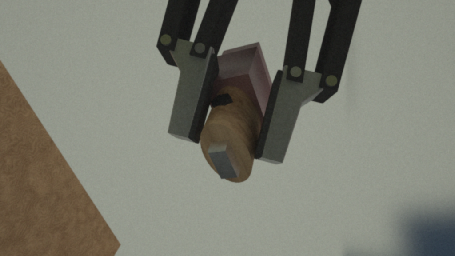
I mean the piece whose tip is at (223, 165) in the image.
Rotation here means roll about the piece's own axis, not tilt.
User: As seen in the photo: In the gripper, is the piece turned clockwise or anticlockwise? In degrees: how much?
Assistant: 29° anticlockwise
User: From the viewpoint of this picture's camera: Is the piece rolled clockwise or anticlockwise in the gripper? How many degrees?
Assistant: 29° anticlockwise
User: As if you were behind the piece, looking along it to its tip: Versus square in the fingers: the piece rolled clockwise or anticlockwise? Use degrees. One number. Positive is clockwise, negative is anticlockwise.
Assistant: 29
